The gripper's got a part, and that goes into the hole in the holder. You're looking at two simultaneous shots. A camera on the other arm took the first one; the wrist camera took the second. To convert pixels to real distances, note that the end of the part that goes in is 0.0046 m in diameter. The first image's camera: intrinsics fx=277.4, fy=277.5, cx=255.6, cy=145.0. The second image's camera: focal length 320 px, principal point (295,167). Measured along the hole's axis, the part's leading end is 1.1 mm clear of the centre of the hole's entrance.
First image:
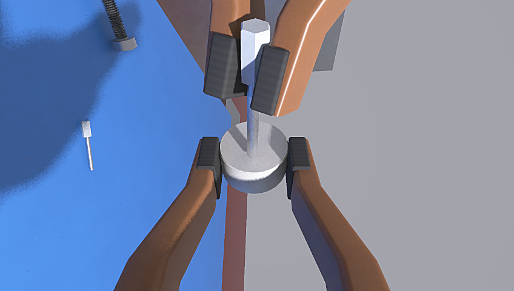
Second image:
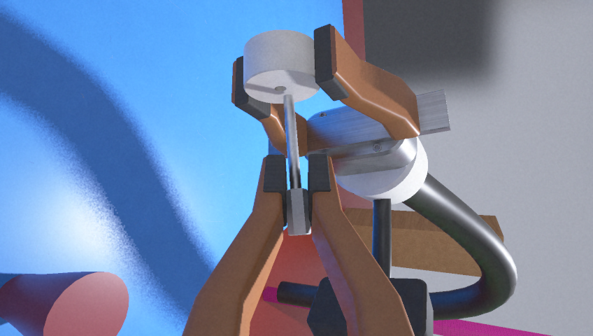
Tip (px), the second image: (288,96)
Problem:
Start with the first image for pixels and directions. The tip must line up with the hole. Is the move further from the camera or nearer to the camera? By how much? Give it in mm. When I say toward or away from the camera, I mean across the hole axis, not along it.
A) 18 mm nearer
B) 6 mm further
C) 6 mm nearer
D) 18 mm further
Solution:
B
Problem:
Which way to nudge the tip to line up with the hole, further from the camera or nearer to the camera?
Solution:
Further
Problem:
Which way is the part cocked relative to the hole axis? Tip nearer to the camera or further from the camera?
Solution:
Further
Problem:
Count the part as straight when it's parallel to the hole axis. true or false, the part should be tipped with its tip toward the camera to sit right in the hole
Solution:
true
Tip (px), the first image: (252,153)
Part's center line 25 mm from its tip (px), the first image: (253,111)
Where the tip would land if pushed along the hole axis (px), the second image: (288,94)
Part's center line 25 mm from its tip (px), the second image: (293,154)
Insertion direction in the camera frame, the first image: [0.00, 0.65, 0.76]
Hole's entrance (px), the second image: (280,88)
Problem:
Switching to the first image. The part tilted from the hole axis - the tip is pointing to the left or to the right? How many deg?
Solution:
Left, 1 degree
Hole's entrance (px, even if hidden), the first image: (252,143)
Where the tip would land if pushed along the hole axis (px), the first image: (252,154)
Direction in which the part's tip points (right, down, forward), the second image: [-0.08, -0.98, 0.18]
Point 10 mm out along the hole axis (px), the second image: (281,111)
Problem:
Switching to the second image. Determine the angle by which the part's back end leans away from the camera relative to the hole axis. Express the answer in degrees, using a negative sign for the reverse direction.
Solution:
1
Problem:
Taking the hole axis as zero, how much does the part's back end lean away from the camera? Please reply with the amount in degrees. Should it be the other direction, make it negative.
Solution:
1
